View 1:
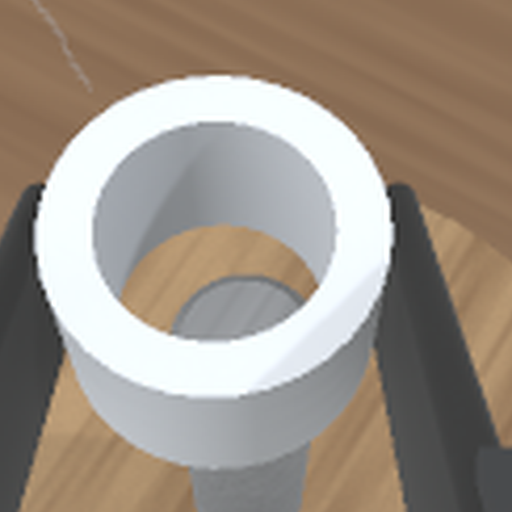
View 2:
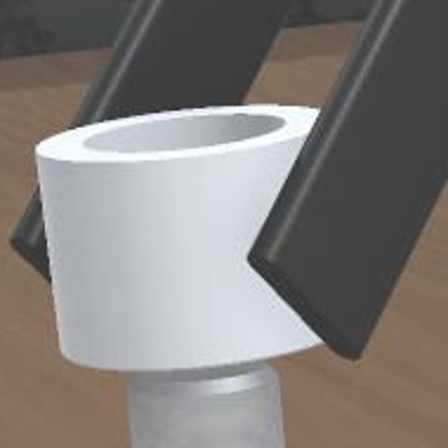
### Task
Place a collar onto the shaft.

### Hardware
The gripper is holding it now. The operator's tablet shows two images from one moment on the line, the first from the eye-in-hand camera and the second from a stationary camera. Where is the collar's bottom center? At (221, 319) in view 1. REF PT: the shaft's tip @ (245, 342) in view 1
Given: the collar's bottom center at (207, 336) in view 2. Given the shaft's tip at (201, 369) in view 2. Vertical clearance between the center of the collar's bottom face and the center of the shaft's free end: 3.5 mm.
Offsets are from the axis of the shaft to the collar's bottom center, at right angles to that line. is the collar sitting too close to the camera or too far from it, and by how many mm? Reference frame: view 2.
too close to the camera, 2.3 mm
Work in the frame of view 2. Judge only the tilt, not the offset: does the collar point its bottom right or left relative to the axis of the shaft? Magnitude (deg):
right, 1°
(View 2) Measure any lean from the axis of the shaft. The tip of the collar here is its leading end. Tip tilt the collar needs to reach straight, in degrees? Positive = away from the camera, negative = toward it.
-2°
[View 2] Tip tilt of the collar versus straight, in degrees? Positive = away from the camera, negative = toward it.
+2°
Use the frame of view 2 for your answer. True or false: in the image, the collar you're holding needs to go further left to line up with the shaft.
True
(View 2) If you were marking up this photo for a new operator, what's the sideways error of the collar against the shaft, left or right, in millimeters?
Right, 0.9 mm
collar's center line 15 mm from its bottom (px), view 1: (216, 252)
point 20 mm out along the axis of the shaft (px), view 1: (244, 263)
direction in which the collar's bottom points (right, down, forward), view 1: [-0.02, 0.45, 0.89]
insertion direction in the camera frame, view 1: [-0.02, 0.42, 0.91]
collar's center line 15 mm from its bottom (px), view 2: (189, 182)
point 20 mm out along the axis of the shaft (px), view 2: (182, 163)
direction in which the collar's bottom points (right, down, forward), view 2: [0.10, 0.94, 0.33]
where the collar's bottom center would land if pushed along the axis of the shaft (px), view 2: (210, 372)
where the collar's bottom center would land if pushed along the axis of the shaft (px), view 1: (222, 332)
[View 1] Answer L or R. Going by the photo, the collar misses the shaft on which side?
L
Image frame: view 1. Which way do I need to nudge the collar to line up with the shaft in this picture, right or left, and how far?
Right, 2.2 mm
